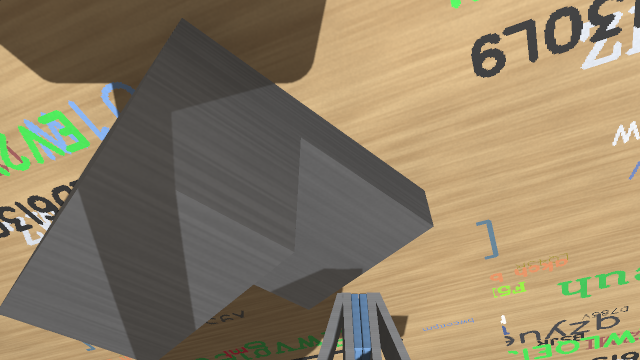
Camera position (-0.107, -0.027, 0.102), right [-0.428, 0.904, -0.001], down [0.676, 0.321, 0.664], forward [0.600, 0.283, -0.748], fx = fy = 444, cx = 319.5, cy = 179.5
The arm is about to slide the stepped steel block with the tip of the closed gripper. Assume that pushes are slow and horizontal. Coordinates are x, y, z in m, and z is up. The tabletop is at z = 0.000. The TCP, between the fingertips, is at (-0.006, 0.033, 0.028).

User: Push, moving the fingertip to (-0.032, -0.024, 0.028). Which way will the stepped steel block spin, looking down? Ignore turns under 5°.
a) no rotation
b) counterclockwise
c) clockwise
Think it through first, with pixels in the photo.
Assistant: The push goes from (357, 306) to (190, 190).
In the photo, it goes mostly left.
The center of mass is at (215, 205). Projected to the push's height, it's at (209, 227).
The push's line passes above the center of mass.
Pushing left, above the center of mass, turns it counterclockwise.
Answer: b
